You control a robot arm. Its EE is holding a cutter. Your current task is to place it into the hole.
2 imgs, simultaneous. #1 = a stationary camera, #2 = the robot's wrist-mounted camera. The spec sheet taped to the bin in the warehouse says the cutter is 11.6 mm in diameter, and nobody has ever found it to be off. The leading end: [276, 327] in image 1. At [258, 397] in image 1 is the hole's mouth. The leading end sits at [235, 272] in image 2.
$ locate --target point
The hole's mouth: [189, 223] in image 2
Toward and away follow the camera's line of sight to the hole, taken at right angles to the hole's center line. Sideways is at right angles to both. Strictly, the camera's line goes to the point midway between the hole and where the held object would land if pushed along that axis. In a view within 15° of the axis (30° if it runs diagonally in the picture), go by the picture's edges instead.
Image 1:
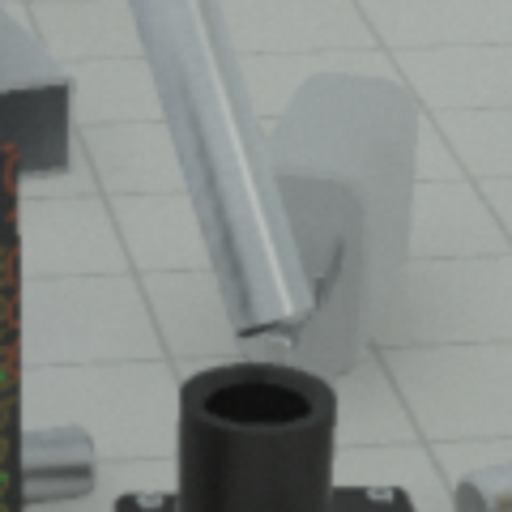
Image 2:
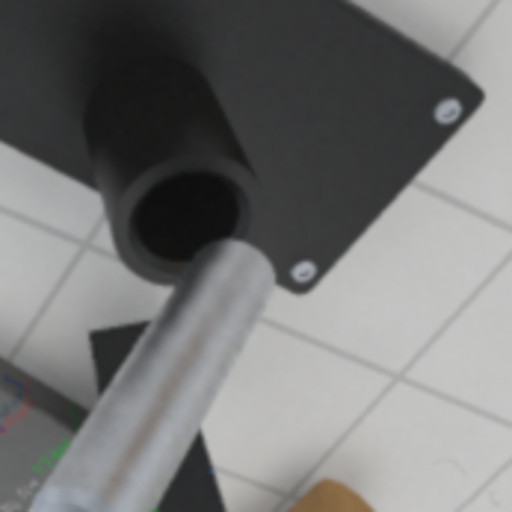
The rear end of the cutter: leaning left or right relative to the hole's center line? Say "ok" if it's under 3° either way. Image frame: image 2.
left

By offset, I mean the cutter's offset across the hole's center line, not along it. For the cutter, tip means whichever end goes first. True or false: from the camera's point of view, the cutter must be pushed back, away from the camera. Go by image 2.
False

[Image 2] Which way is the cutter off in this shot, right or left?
It's off to the right.

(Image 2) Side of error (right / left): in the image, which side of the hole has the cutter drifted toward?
Right
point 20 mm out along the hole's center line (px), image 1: [264, 261]
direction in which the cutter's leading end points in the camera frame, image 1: [0.31, 0.92, 0.25]
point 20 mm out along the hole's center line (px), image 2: [218, 300]
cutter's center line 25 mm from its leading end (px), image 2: [172, 377]
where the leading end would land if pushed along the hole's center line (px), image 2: [216, 227]
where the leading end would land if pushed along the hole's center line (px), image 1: [272, 409]

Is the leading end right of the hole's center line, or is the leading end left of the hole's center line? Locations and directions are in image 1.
right

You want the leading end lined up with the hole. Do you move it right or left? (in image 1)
left

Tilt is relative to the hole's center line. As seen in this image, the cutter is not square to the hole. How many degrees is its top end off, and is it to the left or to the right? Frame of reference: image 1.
20.5 degrees, to the left

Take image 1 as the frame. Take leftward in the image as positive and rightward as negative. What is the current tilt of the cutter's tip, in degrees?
-20.5°
